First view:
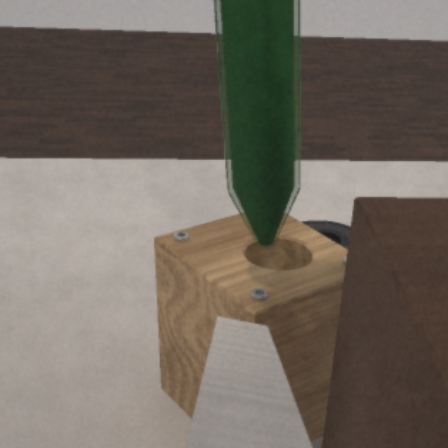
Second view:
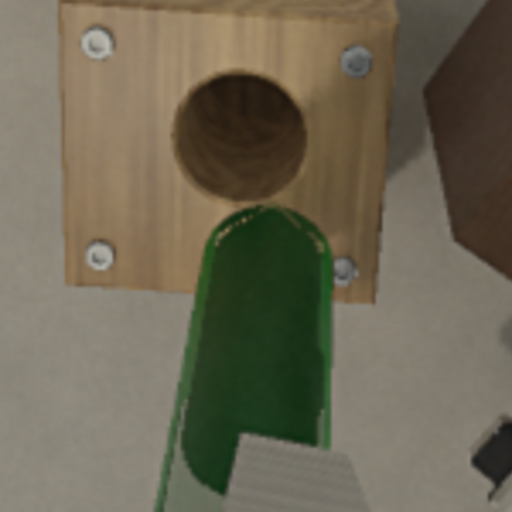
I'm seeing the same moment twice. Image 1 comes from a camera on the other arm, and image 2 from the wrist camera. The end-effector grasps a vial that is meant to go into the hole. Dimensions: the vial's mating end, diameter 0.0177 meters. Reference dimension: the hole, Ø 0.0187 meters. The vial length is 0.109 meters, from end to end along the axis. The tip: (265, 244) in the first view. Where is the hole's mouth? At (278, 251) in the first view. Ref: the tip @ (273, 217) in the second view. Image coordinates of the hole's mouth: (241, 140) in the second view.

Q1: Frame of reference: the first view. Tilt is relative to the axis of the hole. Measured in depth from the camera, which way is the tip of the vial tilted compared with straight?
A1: Away from the camera
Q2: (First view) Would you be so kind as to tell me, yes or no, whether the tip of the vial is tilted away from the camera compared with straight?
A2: Yes
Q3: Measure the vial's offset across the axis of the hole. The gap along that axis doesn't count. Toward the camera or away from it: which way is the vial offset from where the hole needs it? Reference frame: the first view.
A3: Toward
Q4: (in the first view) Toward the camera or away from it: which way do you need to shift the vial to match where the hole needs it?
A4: Away
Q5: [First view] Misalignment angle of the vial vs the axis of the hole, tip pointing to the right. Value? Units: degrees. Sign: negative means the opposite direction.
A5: 5
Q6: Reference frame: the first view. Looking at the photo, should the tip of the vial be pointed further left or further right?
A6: It should be pointed further left.
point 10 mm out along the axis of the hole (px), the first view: (281, 218)
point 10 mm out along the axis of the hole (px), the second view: (237, 159)
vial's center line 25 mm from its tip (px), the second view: (264, 297)
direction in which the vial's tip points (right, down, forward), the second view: [0.00, -0.57, 0.82]
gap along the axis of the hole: 7.0 mm
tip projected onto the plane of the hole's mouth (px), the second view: (275, 202)
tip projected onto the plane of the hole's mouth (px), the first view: (264, 268)
